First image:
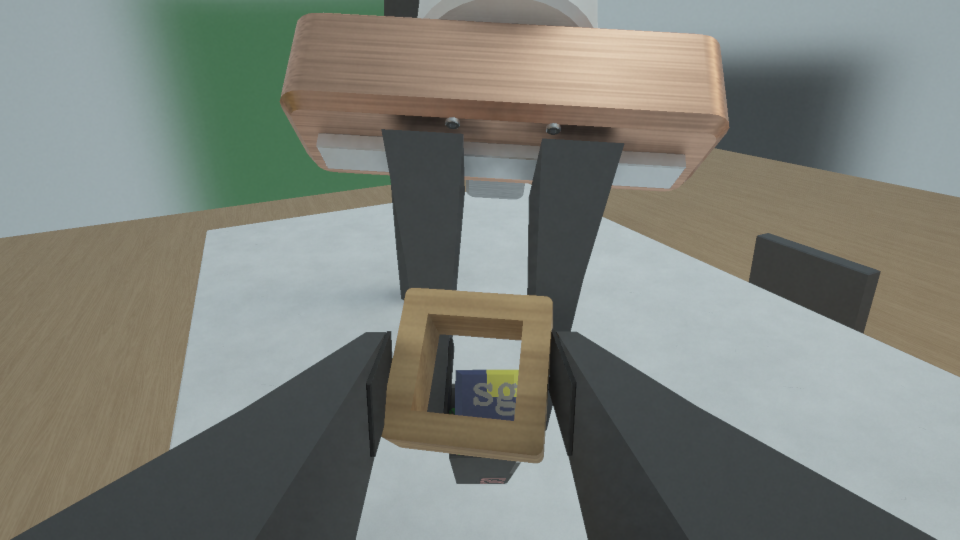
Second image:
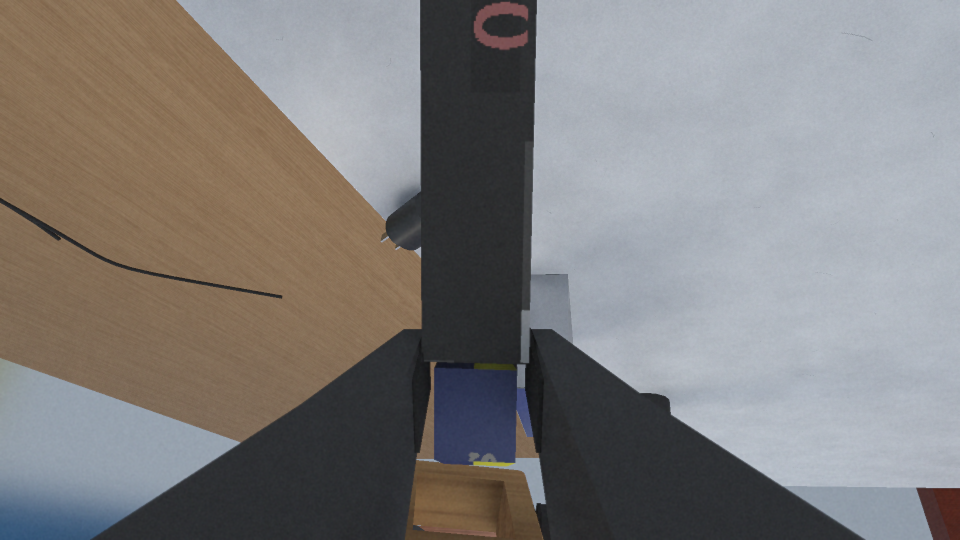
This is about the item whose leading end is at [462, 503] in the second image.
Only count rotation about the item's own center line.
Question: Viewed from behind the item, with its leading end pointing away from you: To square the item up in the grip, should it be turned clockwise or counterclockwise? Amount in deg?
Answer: Counterclockwise, 8°
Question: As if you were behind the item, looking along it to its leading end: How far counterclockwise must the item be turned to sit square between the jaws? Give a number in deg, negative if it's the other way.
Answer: +8
